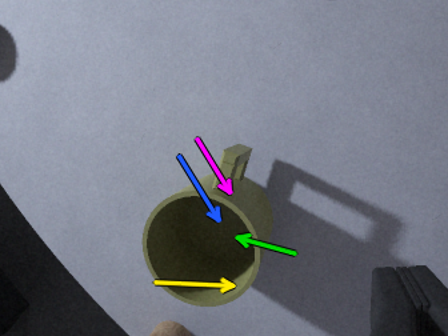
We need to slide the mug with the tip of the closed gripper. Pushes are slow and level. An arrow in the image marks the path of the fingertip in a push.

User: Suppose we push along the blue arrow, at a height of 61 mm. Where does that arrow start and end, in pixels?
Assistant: From (179, 156) to (218, 219)

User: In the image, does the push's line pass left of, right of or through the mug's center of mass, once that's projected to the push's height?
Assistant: Right of it

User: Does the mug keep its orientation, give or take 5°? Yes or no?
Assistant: No
